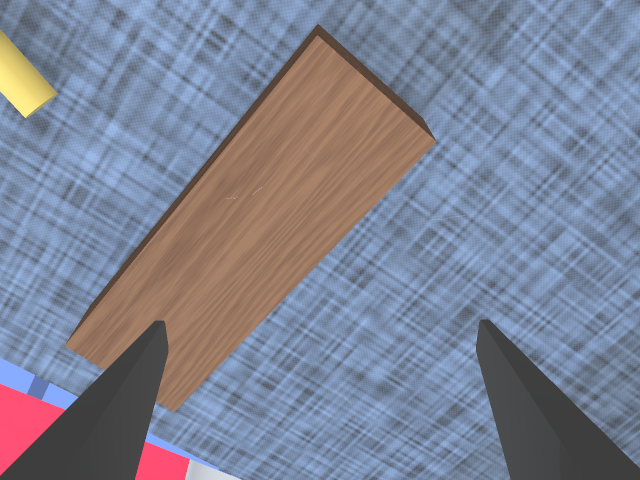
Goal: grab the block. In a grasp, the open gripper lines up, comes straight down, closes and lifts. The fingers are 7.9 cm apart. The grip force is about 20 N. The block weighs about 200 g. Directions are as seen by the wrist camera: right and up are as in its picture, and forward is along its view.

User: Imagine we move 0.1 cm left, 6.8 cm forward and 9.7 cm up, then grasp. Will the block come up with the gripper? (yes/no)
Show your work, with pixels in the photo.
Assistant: Open fingertips: (211, 40) and (426, 39)
Their height above the table: 2.0 cm
Way in: clear.
The fingers overlap it by 1.3 cm from their tips.
They meet a corner or a slope.
That's too steep for friction to hold.
Answer: no

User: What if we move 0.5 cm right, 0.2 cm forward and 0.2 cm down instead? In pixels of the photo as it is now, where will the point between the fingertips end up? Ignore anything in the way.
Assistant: (340, 342)

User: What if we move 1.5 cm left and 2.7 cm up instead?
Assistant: (263, 227)

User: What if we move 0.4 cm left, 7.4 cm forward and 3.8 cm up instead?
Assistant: (309, 201)
